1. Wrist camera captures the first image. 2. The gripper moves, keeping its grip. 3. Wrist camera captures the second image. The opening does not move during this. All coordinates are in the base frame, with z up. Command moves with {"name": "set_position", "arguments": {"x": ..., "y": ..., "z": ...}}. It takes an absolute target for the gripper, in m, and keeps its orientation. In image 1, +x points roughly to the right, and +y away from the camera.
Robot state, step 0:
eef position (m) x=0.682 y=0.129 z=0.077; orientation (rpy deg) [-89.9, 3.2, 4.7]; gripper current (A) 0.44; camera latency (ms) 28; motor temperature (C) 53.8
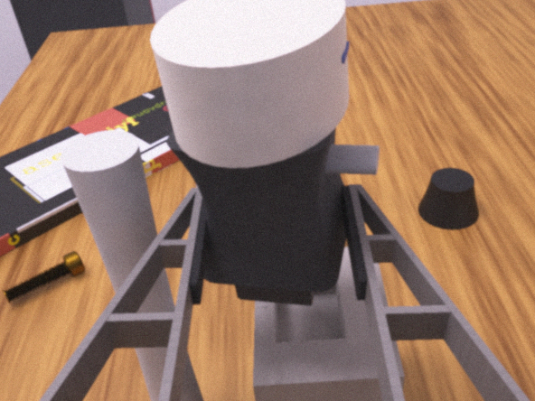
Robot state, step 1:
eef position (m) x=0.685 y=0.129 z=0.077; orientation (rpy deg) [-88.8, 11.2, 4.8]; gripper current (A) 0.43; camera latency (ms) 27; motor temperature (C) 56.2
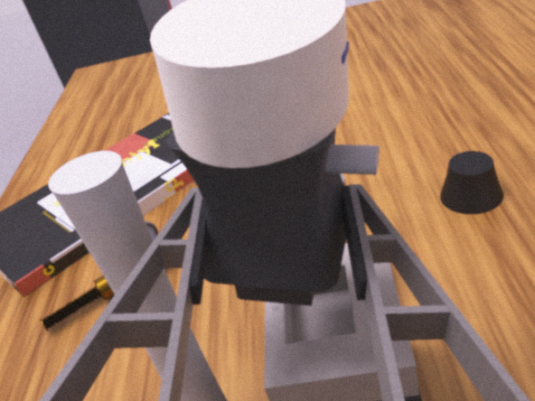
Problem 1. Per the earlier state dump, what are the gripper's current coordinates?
x=0.685 y=0.129 z=0.077
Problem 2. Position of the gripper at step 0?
x=0.682 y=0.129 z=0.077
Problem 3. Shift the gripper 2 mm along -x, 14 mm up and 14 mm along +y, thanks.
{"name": "set_position", "arguments": {"x": 0.683, "y": 0.143, "z": 0.091}}
